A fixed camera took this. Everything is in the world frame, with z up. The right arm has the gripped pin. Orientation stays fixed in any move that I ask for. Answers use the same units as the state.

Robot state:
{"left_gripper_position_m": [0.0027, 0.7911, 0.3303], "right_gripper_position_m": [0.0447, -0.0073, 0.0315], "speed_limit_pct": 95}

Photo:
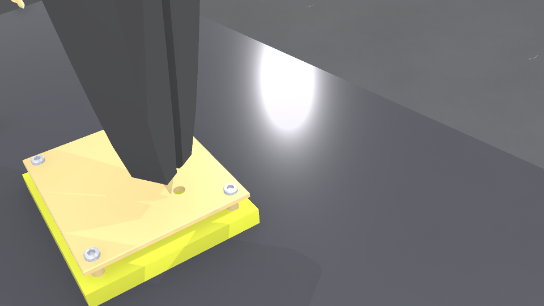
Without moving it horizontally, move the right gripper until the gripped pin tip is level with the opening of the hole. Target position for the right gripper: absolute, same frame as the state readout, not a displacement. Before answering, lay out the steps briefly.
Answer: Now at [0.0447, -0.0073, 0.0315]
Move by [0.0000, 0.0000, -0.0022]
x: 0.0447 + 0.0000 = 0.0447
y: -0.0073 + 0.0000 = -0.0073
z: 0.0315 - 0.0022 = 0.0293
=> [0.0447, -0.0073, 0.0293]
